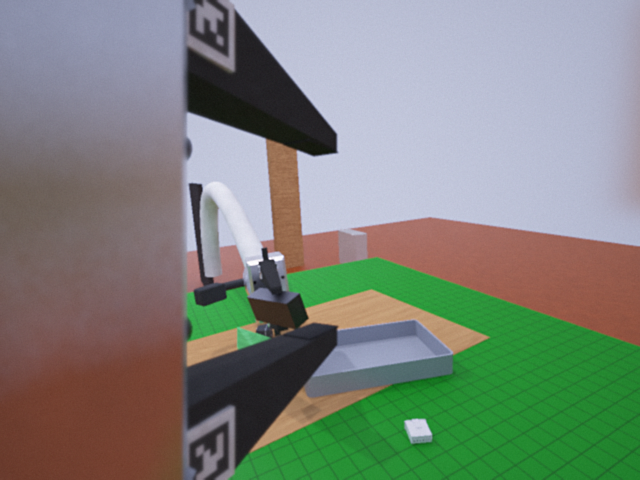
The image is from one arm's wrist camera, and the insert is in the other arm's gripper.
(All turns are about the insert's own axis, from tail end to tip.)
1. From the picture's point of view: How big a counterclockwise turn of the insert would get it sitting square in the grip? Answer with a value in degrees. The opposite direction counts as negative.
-14
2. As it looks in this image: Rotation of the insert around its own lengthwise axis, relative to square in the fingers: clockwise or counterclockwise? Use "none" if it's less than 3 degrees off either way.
Counterclockwise
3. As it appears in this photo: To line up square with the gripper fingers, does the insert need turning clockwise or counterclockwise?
Clockwise
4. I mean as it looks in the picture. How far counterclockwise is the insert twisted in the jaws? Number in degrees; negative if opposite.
14
